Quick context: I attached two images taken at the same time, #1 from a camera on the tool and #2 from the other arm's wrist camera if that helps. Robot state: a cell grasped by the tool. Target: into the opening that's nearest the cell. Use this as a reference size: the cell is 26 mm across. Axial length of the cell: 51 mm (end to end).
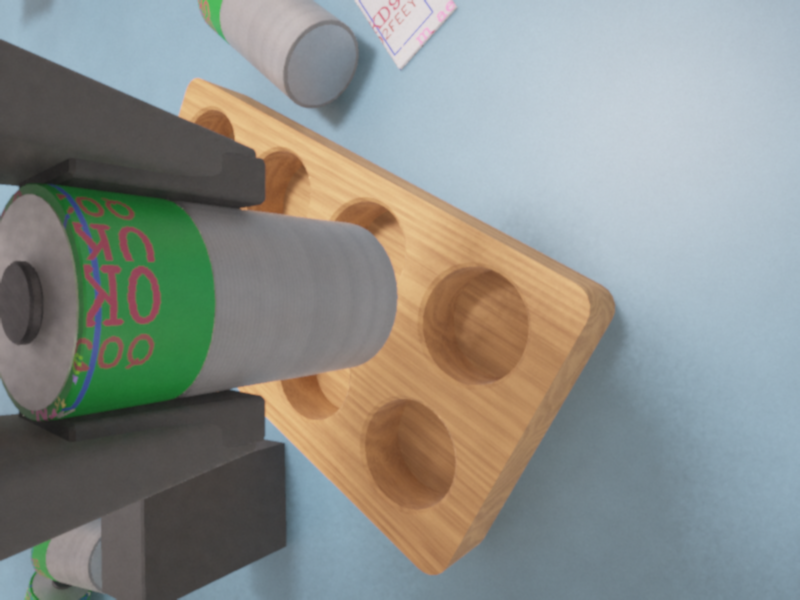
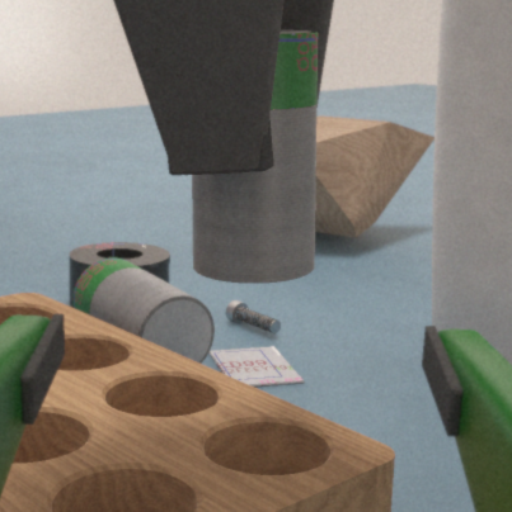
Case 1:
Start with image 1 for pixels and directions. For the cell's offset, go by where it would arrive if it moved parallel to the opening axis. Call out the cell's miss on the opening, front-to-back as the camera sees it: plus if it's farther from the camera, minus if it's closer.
+6.2 mm

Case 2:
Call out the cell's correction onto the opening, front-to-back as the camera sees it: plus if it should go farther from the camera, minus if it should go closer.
-6.2 mm

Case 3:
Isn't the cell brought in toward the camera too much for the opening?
No

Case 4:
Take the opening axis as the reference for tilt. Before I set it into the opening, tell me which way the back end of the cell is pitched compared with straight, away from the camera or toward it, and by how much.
Away from the camera by 2°

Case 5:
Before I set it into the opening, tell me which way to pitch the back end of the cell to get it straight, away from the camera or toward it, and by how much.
Toward the camera by 2°

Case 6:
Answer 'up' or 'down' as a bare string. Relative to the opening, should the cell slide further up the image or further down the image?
down
